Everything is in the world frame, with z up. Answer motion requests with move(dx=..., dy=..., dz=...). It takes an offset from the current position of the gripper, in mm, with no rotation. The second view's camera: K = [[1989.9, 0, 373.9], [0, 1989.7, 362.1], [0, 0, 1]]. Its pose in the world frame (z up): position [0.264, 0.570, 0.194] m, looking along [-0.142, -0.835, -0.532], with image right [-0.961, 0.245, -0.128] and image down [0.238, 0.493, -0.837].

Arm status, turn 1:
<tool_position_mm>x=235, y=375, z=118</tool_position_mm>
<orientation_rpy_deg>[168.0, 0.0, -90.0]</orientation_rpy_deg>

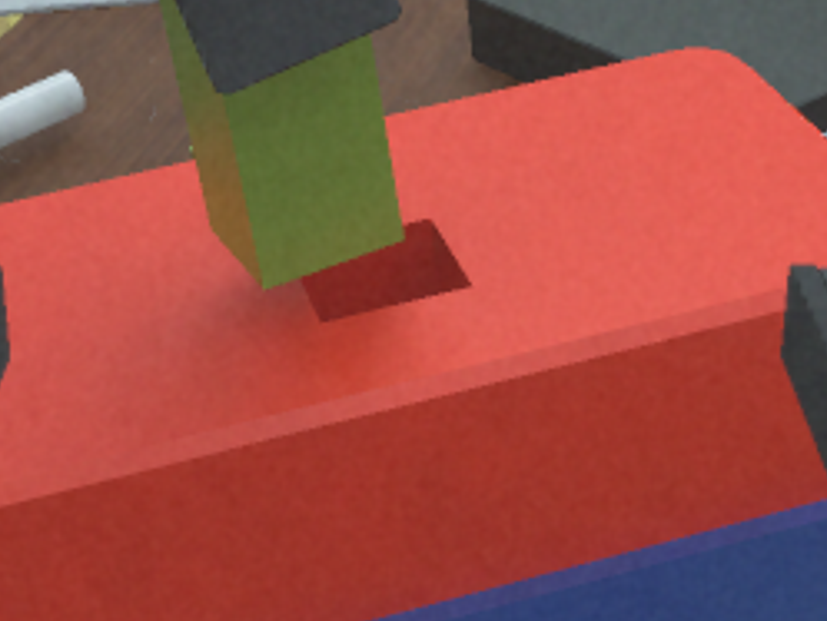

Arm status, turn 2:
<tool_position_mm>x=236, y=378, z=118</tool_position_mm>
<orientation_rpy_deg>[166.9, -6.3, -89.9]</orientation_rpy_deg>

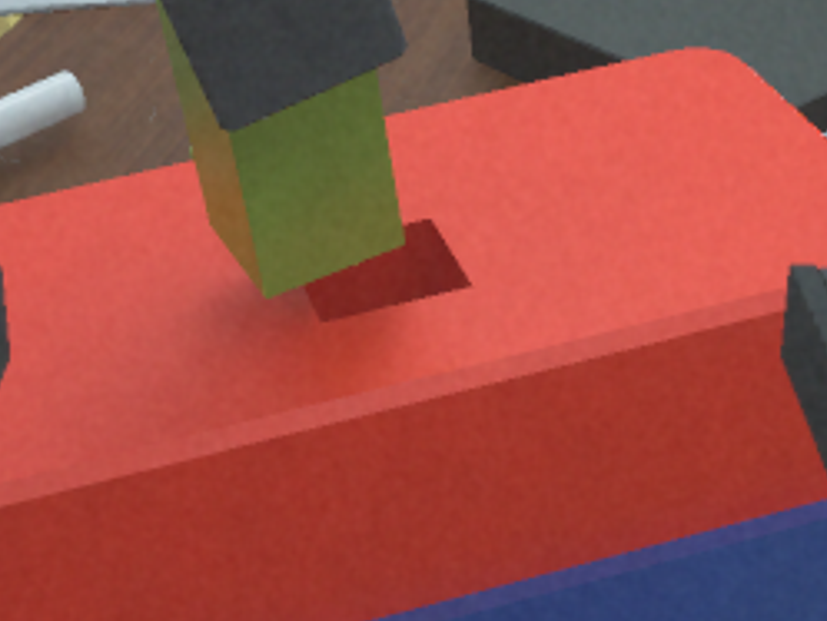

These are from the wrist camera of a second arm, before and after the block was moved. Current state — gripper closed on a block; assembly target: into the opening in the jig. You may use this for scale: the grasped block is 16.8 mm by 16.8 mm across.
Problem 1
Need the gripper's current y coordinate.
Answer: 378

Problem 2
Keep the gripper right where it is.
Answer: move(dx=0, dy=0, dz=0)
